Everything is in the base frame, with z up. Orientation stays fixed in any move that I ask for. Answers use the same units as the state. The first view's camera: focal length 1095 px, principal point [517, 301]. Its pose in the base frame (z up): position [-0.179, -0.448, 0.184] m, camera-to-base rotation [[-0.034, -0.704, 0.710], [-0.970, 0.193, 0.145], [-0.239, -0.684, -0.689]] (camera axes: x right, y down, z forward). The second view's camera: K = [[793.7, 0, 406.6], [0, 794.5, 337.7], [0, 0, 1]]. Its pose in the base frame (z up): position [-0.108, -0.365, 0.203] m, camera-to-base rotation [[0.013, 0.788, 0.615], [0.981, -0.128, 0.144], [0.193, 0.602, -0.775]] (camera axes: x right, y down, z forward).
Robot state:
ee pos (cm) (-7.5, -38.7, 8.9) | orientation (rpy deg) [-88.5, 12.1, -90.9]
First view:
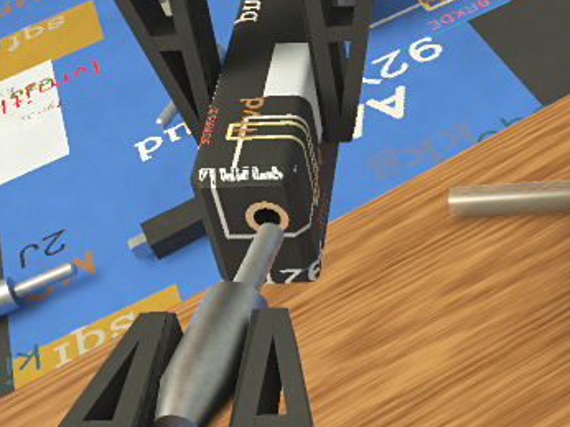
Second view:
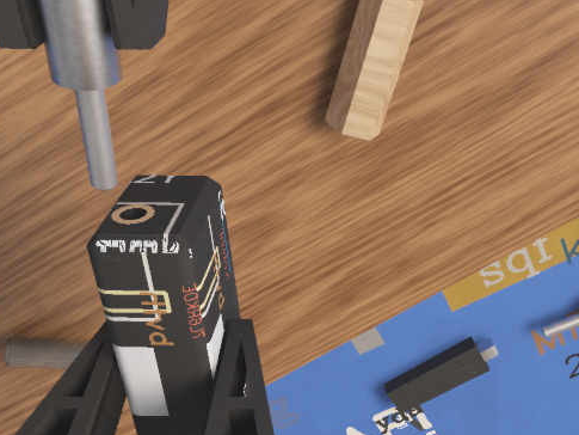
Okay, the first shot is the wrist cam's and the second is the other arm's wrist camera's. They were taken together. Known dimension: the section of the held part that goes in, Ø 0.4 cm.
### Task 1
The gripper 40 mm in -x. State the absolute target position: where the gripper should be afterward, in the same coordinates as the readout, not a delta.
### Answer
(-11.5, -38.7, 8.9)
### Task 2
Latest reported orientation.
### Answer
[-88.5, 12.1, -90.9]
